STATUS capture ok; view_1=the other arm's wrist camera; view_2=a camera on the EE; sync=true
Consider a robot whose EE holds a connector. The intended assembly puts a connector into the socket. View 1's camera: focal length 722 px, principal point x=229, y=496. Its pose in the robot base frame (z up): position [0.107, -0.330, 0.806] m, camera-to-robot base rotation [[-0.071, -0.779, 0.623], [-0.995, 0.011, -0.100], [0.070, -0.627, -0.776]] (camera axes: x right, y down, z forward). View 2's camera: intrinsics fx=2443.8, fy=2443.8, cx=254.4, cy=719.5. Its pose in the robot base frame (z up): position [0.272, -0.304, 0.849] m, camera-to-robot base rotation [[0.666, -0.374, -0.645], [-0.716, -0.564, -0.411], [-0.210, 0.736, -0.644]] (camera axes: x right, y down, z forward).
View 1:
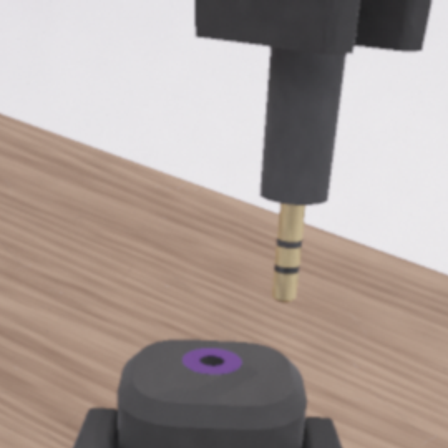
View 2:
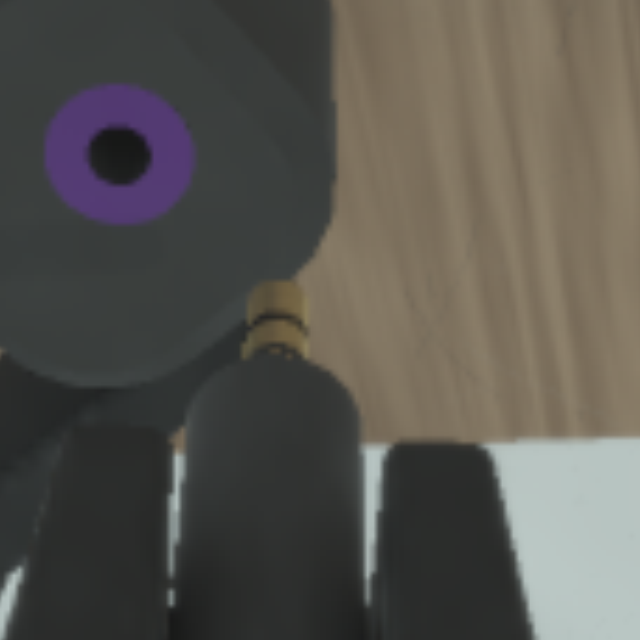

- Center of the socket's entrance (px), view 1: x=212, y=361
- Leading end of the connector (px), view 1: x=283, y=299
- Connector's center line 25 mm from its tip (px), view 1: x=303, y=102
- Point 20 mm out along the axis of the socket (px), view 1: x=218, y=218
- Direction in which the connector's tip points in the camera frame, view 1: [-0.05, 0.81, 0.58]
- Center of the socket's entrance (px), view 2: x=119, y=155
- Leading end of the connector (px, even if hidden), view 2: x=278, y=303
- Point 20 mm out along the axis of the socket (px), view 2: x=93, y=324
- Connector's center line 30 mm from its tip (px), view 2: x=268, y=611
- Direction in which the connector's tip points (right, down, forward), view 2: [0.02, -0.61, 0.79]
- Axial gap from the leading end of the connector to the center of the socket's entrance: 8.3 mm
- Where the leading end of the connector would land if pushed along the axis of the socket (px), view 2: x=280, y=235
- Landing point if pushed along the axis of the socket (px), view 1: x=278, y=353

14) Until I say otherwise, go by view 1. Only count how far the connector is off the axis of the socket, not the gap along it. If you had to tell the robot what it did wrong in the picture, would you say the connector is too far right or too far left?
I'd say it's too far right.

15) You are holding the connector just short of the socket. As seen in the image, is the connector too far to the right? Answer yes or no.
Yes

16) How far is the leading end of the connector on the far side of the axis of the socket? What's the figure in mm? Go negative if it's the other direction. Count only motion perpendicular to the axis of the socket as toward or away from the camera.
4.3

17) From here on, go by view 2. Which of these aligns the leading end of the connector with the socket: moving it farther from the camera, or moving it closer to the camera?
Closer
